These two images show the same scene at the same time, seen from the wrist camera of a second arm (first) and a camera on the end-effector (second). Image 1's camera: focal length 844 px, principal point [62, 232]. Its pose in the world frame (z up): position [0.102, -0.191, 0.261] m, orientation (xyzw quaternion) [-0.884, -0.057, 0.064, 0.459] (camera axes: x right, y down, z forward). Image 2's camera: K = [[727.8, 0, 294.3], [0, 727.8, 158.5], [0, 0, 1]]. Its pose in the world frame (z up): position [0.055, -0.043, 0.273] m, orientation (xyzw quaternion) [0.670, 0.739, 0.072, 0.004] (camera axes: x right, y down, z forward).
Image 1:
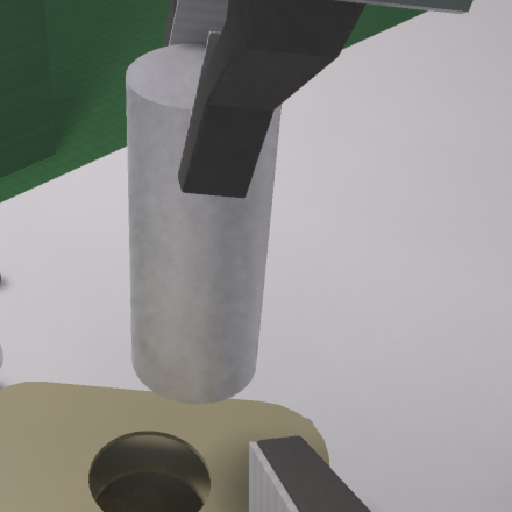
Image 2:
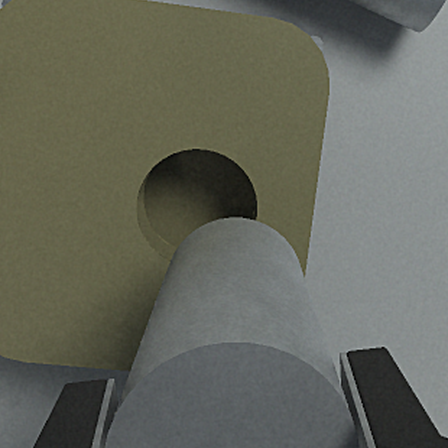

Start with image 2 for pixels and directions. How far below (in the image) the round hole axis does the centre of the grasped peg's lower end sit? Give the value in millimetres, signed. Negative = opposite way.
11
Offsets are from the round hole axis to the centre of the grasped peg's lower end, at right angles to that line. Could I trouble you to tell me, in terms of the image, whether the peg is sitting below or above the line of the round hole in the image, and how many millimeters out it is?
Below, 11 mm
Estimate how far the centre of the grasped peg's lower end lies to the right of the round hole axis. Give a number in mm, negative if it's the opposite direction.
9
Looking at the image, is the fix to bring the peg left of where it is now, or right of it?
The fix is to bring it left.
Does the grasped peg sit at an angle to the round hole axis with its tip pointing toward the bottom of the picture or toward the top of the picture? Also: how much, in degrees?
0°
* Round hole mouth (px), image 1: [149, 477]
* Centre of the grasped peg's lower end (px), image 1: [193, 358]
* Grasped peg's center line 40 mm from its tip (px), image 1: [198, 224]
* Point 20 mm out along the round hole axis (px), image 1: [149, 424]
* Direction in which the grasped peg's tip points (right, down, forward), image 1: [0.06, 0.81, 0.58]
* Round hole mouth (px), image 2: [197, 208]
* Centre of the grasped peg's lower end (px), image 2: [234, 284]
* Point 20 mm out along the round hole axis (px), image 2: [193, 224]
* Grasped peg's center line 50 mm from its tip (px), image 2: [234, 377]
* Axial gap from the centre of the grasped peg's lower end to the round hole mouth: 33 mm
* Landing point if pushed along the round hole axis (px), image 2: [233, 249]
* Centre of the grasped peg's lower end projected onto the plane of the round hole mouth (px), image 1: [190, 449]
